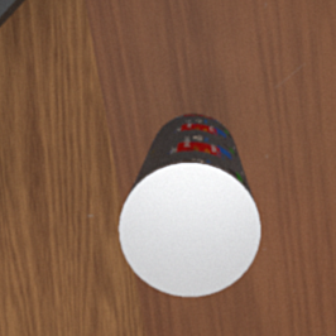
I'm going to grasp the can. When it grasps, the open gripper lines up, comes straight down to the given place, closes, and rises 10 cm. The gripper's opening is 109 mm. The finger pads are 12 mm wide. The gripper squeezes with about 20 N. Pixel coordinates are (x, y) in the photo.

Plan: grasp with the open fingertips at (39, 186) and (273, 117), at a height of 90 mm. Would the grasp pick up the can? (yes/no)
no
